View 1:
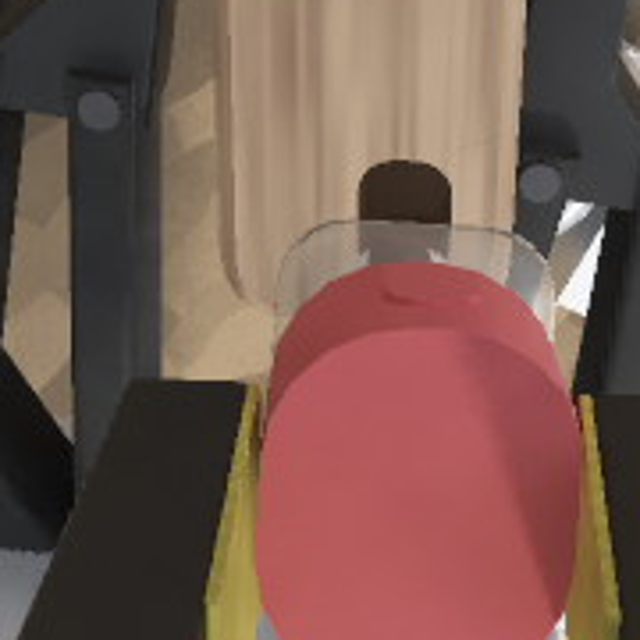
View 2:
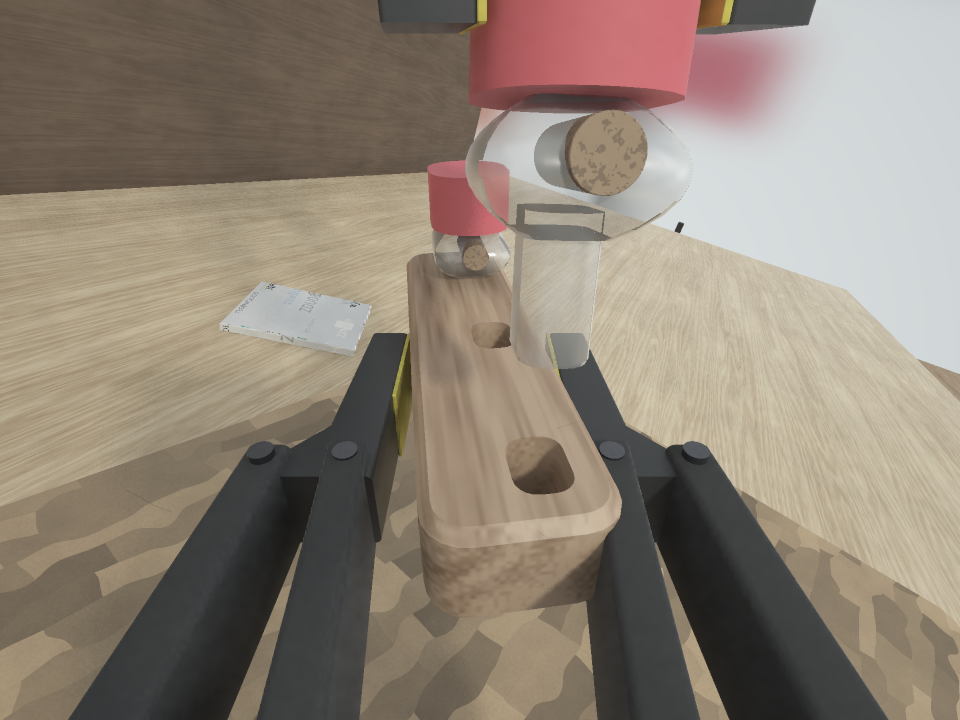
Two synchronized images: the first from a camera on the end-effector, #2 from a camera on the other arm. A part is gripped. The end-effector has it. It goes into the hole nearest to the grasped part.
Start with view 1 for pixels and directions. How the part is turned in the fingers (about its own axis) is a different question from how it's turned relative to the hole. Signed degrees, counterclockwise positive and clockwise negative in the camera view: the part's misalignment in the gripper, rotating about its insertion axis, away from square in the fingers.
-2.5°

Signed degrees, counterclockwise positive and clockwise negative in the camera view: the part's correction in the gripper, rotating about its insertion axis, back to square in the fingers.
2.5°

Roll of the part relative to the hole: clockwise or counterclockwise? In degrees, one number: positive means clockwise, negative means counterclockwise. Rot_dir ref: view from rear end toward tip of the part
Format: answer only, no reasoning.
2.7

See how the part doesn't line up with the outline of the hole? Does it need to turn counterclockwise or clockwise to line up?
counterclockwise

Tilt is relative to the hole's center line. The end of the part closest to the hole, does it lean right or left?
It leans left.

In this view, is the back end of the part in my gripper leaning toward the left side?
No

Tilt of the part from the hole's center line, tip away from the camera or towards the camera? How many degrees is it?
8.3 deg away

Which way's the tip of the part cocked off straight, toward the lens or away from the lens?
Away

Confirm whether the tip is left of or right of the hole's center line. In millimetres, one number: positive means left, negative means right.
0.0
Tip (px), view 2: (546,351)
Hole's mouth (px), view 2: (538,463)
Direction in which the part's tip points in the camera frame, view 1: [-0.04, -0.38, 0.92]
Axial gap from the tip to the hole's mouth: 21.4 mm
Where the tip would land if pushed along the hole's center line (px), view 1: (404,221)
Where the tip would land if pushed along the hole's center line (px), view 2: (538,463)
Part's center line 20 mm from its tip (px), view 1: (405,383)
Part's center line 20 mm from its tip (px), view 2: (558,207)
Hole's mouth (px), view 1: (404,220)
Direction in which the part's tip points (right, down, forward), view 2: [-0.03, 0.93, 0.36]
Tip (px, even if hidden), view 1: (398,310)
